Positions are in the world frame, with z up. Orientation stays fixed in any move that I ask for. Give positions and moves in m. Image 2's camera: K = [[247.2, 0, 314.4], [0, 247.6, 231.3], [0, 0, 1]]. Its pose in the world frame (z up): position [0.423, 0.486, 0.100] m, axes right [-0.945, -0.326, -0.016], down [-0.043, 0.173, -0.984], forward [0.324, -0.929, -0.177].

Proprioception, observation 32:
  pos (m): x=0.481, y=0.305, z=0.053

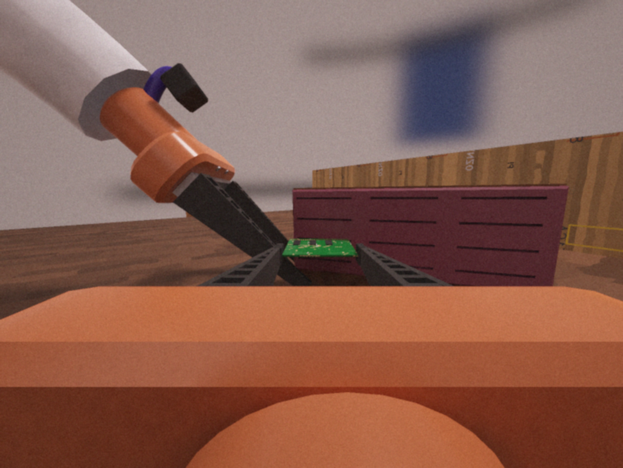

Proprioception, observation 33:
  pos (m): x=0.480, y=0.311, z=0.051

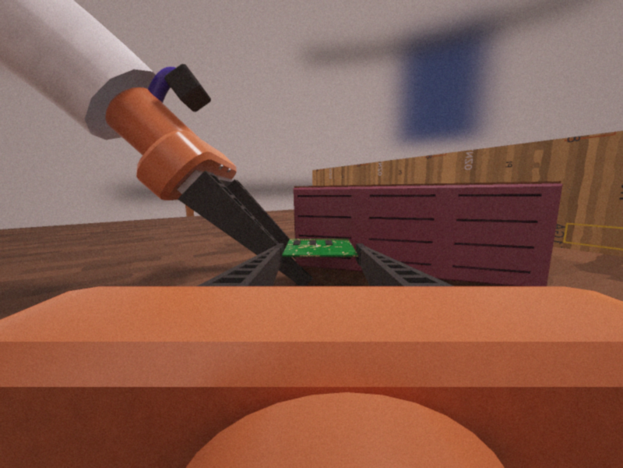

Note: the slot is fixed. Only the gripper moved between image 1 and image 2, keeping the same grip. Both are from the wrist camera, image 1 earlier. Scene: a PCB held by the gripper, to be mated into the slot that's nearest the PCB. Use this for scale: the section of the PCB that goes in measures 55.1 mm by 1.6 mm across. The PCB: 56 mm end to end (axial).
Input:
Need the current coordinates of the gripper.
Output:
x=0.480, y=0.311, z=0.051

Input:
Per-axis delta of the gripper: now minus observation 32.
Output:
x=-0.001, y=0.006, z=-0.002
